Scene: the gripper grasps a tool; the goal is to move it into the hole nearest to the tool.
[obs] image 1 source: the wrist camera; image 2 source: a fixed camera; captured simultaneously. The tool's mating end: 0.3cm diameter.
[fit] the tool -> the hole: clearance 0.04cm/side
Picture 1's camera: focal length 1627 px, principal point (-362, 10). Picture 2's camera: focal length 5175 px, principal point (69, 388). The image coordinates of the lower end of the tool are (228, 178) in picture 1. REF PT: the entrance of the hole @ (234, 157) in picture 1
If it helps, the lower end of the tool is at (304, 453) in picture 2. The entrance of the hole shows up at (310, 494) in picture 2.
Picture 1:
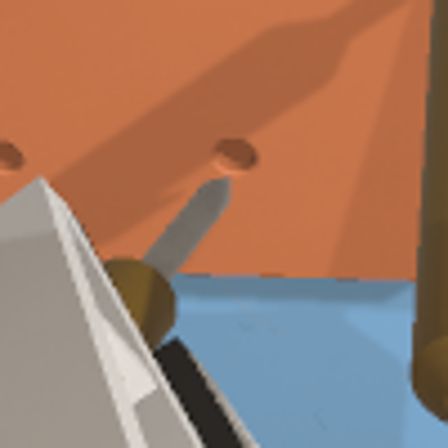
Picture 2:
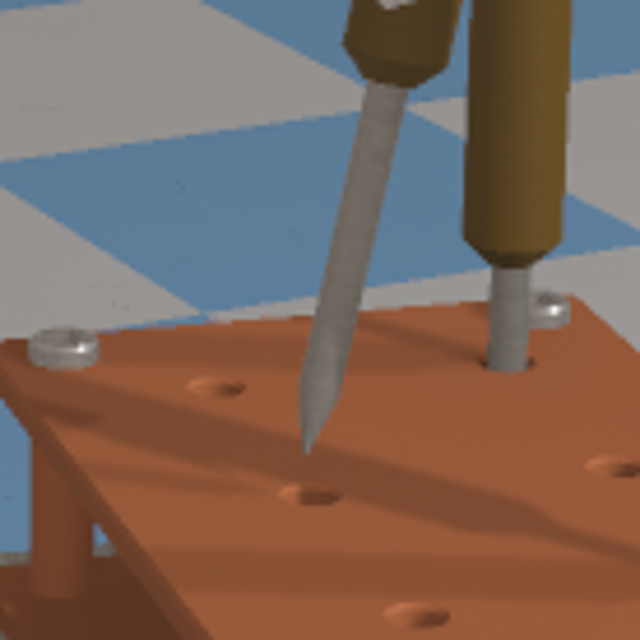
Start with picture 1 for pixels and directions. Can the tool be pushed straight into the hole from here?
No. Swing the tool's back end 11 deg to the right and 12 deg away from the viewer, pivoting on its leading end. Then push it straight in.
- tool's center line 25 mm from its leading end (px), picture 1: (147, 280)
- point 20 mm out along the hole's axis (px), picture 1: (207, 282)
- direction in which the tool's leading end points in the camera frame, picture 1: [0.56, -0.27, 0.78]
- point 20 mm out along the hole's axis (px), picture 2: (317, 230)
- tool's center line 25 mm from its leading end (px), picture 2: (381, 113)
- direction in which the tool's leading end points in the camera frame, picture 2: [-0.21, 0.96, 0.16]
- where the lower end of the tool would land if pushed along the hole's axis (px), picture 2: (303, 493)
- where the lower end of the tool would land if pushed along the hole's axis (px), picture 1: (232, 160)
